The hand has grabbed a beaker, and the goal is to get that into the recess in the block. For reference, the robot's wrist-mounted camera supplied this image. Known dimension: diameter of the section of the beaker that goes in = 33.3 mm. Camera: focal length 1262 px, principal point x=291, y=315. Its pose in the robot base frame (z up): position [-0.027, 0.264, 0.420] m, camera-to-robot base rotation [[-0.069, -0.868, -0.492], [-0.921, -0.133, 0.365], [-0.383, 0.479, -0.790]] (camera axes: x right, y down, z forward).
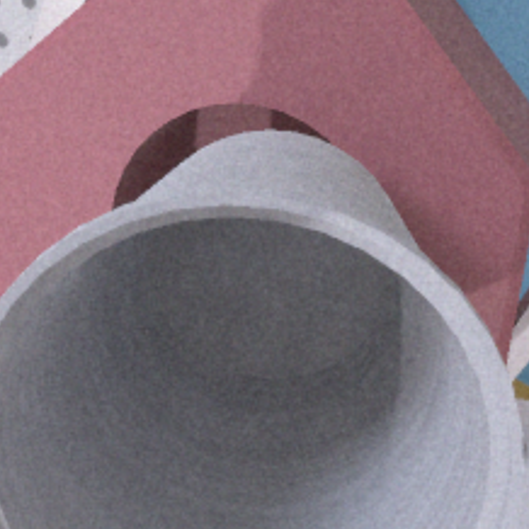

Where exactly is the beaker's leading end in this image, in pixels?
x=272, y=261
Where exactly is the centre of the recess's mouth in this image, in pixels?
x=240, y=239
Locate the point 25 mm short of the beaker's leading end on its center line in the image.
x=259, y=333
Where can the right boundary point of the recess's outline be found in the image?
x=374, y=246
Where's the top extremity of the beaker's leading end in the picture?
x=271, y=130
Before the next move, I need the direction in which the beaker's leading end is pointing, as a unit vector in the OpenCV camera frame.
[0.04, -0.35, 0.94]
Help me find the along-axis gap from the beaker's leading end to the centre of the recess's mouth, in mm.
9.0
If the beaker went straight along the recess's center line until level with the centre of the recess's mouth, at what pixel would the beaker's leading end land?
x=286, y=242
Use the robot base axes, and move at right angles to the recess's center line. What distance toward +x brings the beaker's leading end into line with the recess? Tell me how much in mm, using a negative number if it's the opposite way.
0.3
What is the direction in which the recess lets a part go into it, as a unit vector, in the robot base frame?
[-0.20, 0.20, -0.96]
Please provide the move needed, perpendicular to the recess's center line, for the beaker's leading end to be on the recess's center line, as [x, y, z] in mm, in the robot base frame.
[0.3, 6.2, 1.2]
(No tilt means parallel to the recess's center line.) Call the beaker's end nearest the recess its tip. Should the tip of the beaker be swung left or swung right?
It should be swung right.
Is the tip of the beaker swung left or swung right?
It's swung left.
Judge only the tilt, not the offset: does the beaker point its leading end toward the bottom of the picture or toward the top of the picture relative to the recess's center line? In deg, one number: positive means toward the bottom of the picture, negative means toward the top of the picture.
-2
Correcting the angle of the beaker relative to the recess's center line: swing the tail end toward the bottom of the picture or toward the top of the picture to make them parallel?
up
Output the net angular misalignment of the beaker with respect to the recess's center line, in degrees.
9
